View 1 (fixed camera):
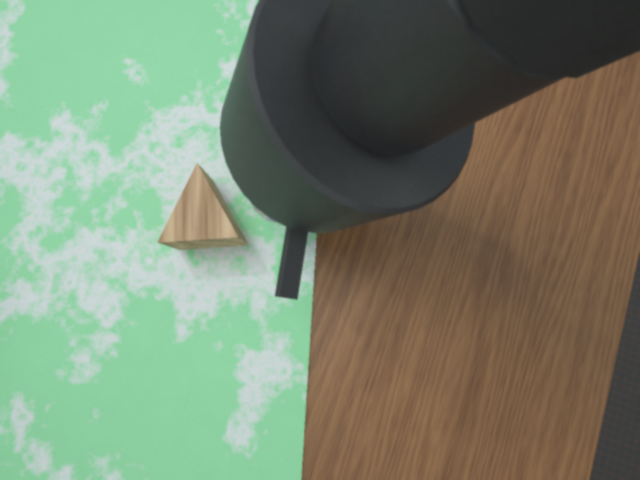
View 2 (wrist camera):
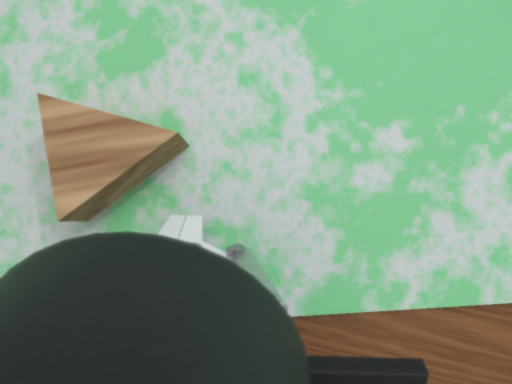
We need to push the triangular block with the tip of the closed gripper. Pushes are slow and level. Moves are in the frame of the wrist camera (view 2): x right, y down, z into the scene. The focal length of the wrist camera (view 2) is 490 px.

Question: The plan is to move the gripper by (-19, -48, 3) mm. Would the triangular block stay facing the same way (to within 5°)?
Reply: No.

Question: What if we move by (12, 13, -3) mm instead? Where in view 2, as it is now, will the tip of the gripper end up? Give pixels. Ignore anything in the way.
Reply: (218, 276)

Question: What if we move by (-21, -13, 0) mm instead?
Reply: (129, 204)
